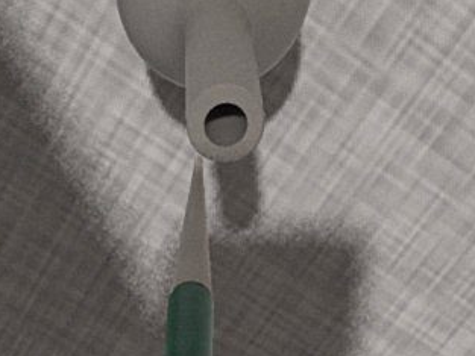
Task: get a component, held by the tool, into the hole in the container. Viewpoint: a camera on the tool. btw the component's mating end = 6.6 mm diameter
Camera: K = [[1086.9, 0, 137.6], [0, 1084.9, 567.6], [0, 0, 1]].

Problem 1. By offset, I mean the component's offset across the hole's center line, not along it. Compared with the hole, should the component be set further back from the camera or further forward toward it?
Further forward
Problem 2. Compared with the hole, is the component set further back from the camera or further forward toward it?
Further back
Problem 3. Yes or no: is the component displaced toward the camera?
No
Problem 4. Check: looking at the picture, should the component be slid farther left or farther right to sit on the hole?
Farther right
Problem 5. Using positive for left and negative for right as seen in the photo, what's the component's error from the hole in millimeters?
+5.3 mm
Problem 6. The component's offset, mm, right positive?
-5.3 mm
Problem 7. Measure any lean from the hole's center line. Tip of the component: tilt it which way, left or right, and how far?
2° to the left
